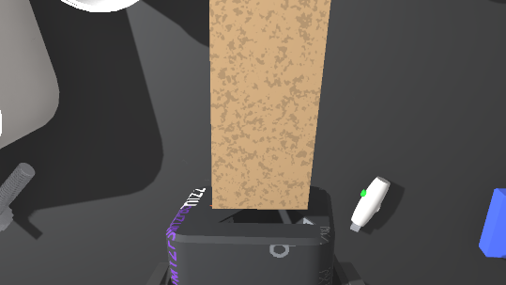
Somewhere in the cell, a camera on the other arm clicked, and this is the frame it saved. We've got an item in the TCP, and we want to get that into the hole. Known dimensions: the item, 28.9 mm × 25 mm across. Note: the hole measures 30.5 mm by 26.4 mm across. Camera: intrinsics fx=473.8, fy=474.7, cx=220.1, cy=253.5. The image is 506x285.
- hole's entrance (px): (268, 212)
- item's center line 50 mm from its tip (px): (266, 23)
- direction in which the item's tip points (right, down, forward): [0.00, 0.83, 0.56]
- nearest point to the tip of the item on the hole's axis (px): (268, 195)

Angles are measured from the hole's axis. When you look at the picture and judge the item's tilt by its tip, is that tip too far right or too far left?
The tip is too far left.

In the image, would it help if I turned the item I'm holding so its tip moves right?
Yes

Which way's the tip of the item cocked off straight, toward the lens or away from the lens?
Away

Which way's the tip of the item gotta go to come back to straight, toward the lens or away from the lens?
Toward

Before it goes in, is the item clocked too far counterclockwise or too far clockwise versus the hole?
counterclockwise

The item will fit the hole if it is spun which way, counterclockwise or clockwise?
clockwise
